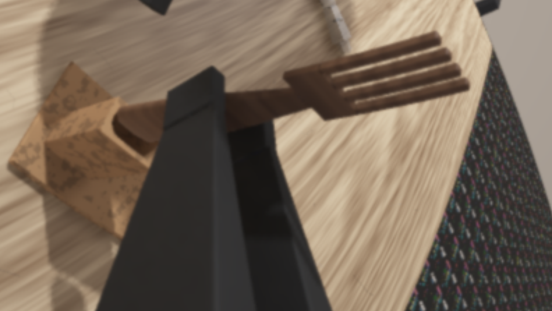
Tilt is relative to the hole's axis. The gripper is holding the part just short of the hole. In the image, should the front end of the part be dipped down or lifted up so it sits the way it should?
down
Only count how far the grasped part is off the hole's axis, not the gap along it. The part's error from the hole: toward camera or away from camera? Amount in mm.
Toward camera, 8.2 mm.
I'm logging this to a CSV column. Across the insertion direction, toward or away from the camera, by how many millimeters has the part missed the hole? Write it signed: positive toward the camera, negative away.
8.2
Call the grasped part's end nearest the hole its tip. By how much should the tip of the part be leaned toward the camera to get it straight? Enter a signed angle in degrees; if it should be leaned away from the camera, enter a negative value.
3°
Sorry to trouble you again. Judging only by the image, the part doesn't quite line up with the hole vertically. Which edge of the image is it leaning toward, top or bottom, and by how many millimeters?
Top, 4.1 mm
